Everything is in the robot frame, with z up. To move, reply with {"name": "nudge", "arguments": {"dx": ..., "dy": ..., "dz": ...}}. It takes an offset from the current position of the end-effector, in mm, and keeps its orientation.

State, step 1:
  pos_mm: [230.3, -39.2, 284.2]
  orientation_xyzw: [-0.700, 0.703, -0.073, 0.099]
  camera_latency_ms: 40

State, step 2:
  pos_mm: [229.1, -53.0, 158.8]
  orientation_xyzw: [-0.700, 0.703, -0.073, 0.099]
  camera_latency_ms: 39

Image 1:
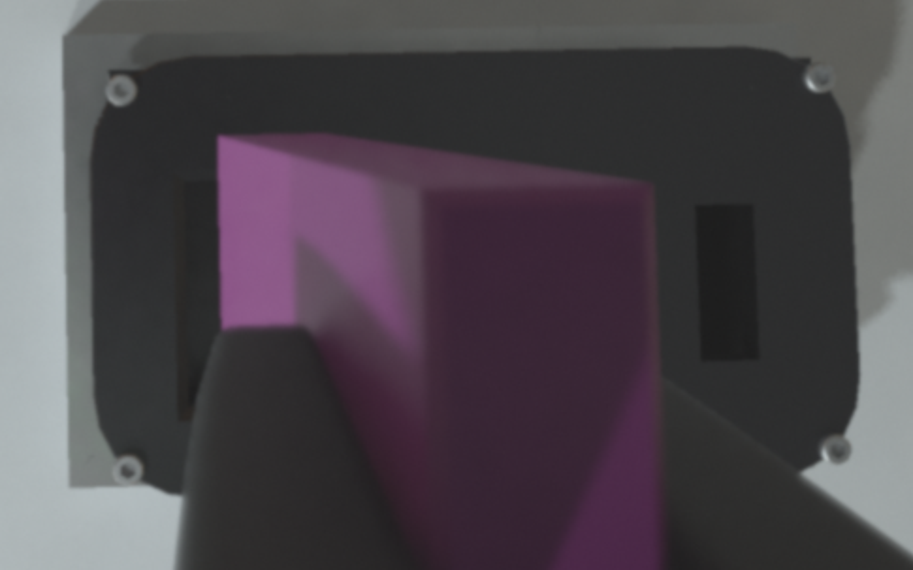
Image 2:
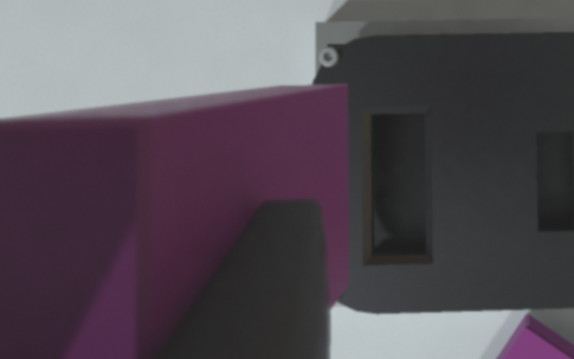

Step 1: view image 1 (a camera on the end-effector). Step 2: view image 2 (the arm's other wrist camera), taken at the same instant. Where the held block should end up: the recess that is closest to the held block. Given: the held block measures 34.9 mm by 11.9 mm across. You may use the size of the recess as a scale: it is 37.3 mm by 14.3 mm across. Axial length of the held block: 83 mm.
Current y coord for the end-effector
-53.0
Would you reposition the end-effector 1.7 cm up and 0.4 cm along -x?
{"name": "nudge", "arguments": {"dx": -4.0, "dy": 0.0, "dz": 17.0}}
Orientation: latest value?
[-0.700, 0.703, -0.073, 0.099]
